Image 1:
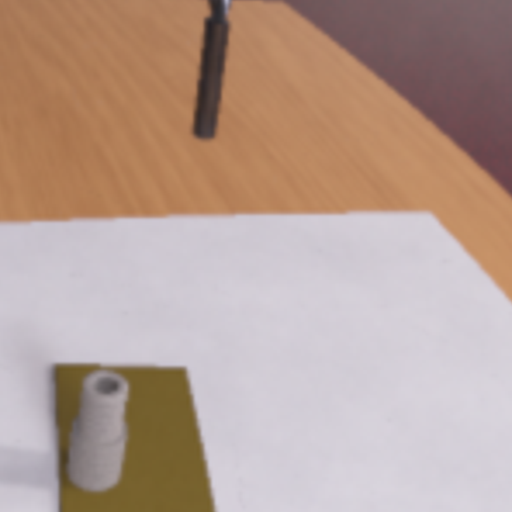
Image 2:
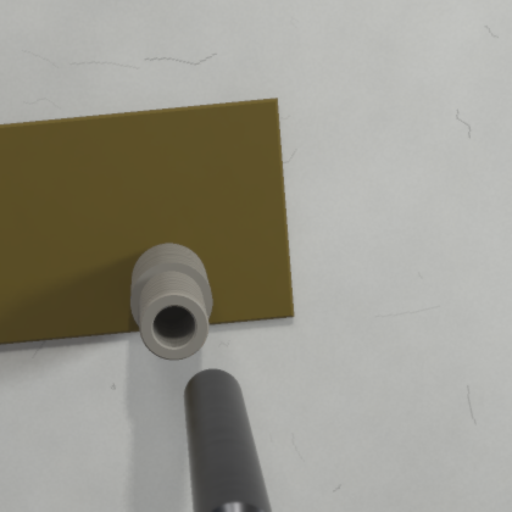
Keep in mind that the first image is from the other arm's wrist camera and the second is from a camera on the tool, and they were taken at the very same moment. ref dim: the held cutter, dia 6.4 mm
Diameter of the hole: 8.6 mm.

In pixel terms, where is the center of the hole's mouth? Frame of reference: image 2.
(174, 327)
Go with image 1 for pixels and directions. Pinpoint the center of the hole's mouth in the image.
(105, 384)
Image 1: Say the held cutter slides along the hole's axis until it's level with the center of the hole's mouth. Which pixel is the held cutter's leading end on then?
(163, 392)
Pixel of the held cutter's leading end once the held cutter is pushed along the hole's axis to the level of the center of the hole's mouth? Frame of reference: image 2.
(181, 237)
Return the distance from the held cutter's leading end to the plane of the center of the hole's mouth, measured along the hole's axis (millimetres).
87.2 mm
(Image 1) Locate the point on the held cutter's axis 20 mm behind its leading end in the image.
(212, 64)
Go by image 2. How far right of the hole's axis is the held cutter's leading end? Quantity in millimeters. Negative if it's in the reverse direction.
1.4
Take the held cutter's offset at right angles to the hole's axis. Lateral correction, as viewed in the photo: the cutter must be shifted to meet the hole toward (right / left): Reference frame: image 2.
Left
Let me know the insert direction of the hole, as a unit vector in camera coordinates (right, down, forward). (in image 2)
[0.00, -0.14, 0.99]
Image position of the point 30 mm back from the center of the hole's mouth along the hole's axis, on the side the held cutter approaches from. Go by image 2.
(179, 378)
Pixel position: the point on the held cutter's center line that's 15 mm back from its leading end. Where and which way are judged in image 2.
(222, 451)
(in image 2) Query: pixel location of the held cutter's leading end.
(212, 394)
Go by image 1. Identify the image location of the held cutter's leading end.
(203, 136)
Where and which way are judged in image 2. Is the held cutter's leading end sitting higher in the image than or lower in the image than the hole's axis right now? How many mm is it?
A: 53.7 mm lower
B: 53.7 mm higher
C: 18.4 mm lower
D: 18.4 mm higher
D
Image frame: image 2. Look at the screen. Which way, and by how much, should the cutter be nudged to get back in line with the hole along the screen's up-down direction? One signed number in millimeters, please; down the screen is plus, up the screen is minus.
+18.4 mm
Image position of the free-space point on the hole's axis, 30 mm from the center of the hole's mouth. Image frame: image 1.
(114, 306)
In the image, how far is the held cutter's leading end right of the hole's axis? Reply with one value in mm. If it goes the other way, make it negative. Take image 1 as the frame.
18.4
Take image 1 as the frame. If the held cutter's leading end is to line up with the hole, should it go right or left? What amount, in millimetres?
Left, 18.4 mm
